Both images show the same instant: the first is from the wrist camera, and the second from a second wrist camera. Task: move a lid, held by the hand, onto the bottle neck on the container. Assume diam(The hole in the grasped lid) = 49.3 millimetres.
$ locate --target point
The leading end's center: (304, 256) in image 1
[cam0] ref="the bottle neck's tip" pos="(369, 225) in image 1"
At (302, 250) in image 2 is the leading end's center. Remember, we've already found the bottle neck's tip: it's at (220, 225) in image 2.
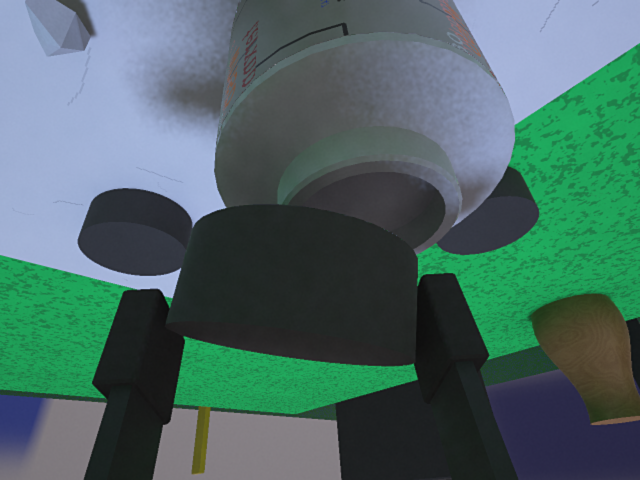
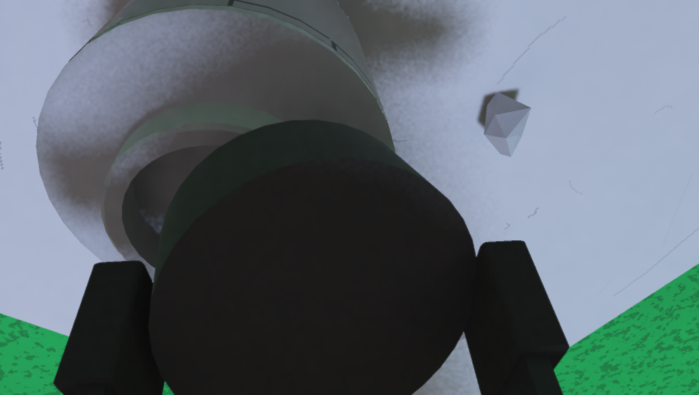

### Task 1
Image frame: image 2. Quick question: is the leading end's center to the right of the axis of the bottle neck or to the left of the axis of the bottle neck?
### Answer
Right
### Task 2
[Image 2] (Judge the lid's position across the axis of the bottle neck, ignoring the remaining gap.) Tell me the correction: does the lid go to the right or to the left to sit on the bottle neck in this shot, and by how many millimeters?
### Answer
To the left, 17.2 millimeters
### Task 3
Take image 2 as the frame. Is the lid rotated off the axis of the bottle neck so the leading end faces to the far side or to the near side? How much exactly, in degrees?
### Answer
13.5° to the far side
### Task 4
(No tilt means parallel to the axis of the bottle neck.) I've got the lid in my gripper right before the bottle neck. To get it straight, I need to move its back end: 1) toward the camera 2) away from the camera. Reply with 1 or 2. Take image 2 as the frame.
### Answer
2
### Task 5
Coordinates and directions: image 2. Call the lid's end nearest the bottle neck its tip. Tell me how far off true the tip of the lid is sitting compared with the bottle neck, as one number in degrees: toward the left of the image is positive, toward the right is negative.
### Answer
8.4°
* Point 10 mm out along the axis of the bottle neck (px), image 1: (374, 257)
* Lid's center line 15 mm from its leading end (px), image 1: (295, 317)
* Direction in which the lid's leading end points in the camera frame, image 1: [0.13, -0.92, 0.38]
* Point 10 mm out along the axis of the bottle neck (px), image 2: (214, 257)
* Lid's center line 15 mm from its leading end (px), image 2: (318, 291)
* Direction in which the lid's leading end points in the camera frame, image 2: [-0.28, -0.39, 0.88]
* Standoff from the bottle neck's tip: 9.3 mm
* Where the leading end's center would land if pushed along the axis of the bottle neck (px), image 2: (301, 221)
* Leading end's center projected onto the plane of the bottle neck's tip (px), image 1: (303, 226)
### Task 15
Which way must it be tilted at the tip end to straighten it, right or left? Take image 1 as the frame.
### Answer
left
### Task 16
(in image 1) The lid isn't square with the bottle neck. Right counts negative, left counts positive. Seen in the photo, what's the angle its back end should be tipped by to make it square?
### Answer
-11.9°
